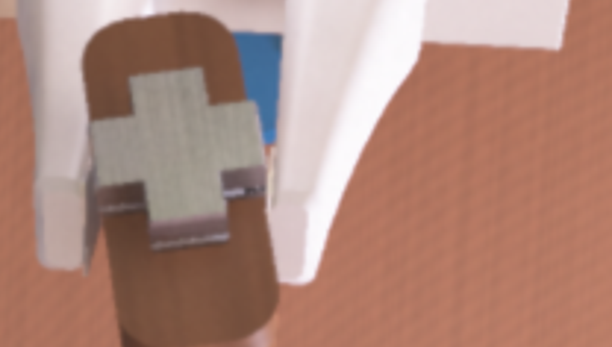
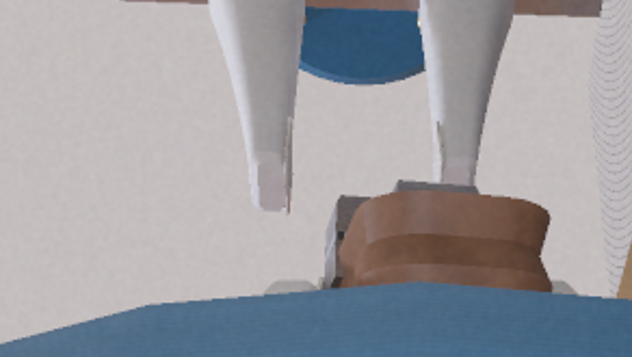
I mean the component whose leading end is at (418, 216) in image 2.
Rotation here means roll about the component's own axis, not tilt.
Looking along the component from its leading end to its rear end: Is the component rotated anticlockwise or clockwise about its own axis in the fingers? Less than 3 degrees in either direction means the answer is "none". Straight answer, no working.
Anticlockwise

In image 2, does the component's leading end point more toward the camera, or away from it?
Away

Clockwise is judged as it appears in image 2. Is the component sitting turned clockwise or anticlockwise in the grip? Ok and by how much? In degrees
12 degrees clockwise

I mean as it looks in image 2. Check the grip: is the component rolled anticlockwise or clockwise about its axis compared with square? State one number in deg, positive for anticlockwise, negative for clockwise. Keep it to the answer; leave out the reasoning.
-12
